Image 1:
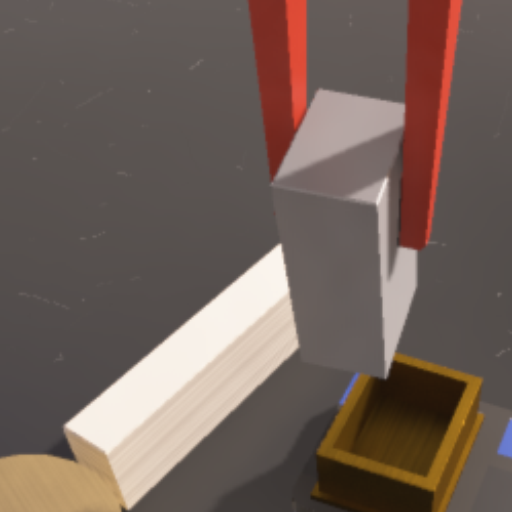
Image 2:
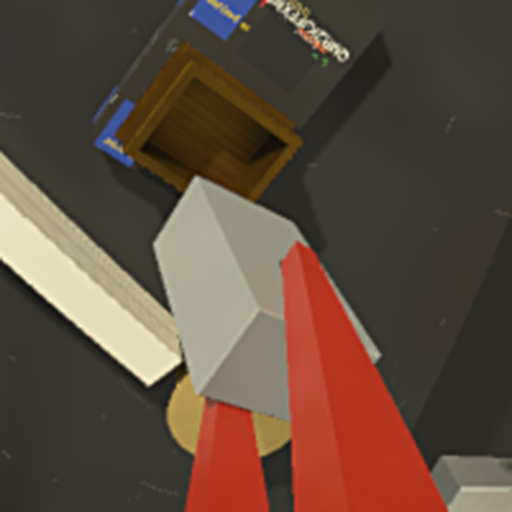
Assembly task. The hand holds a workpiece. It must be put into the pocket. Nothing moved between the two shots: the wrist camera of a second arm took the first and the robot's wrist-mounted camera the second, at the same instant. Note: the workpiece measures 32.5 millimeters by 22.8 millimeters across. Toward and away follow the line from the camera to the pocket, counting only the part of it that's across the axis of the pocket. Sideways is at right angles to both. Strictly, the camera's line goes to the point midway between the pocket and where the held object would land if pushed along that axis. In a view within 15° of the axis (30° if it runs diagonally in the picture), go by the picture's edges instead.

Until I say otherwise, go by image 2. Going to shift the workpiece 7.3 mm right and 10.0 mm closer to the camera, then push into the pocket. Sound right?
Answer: Not yet. Tilt the workpiece's back end 2° left and 5° closer to the camera, pivoting on its tip. Twist it 6° clockwise, as seen from its back end. Then make that move, and slide it straight in.
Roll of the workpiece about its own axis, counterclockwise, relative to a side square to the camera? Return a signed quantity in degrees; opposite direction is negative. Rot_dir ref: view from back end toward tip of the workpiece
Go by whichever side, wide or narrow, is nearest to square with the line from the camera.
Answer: 36
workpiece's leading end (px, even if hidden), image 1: (360, 324)
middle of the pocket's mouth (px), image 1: (402, 413)
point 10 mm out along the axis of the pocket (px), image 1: (403, 393)
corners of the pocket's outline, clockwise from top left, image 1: (381, 356), (468, 382), (426, 477), (332, 447)
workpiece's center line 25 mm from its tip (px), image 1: (355, 260)
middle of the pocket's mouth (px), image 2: (215, 147)
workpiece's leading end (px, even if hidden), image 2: (224, 232)
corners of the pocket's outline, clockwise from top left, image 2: (194, 76), (289, 145), (234, 213), (138, 150)
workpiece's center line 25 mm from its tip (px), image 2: (247, 281)
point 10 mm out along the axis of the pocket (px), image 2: (219, 157)
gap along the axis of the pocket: 39.3 mm
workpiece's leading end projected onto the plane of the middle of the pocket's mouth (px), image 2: (205, 182)
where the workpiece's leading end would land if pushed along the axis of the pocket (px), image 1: (362, 414)
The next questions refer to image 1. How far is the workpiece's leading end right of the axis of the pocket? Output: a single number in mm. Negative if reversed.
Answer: -12.4
